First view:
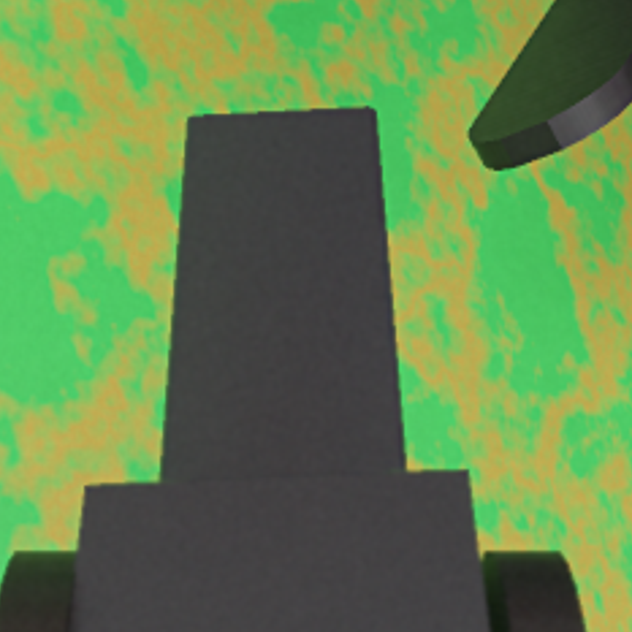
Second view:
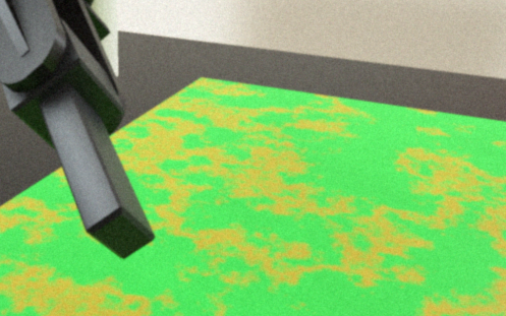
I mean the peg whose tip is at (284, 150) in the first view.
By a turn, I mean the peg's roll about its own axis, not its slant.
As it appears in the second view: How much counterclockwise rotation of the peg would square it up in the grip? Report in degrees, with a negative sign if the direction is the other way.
4

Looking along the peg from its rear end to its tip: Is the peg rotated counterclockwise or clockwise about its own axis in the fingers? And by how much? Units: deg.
4 degrees counterclockwise
